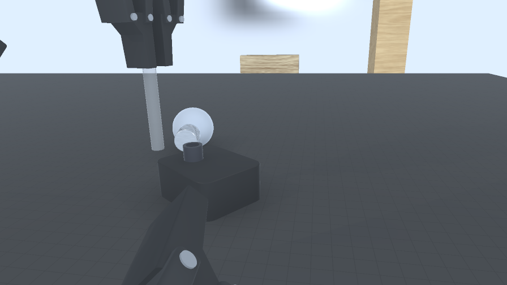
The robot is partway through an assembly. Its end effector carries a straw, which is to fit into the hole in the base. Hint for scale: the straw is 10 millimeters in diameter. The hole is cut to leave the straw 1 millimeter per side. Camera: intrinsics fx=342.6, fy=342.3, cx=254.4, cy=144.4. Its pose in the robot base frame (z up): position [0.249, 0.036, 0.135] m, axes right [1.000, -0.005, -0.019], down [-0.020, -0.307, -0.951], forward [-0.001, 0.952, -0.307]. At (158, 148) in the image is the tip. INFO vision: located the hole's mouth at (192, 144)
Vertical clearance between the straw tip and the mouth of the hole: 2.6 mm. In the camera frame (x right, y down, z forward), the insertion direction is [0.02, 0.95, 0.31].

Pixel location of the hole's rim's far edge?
(192, 142)
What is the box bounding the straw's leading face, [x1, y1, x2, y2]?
[151, 146, 164, 150]
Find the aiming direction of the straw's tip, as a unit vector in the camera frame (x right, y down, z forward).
[0.02, 0.95, 0.31]
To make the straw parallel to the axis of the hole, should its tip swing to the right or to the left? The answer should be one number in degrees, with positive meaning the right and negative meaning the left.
0
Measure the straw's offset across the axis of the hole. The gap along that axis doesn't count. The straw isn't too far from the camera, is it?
No, it isn't.
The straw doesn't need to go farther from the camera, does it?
Yes, it does.
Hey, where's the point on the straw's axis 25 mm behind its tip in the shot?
(154, 118)
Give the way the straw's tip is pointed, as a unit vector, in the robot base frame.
[0.00, 0.00, -1.00]
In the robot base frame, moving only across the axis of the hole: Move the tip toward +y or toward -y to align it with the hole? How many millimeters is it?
Unclear from this view: probably between 11 mm +y and 22 mm +y. A closer look or another angle would help.
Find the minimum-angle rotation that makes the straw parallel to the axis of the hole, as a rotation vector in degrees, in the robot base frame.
[0, 0, 0]
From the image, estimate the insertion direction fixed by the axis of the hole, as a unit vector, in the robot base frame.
[0.00, 0.00, -1.00]
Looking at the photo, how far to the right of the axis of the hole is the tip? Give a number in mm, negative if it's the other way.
-28
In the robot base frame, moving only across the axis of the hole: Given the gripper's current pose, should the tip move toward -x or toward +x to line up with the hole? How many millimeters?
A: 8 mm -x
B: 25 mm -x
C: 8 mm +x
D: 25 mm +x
D
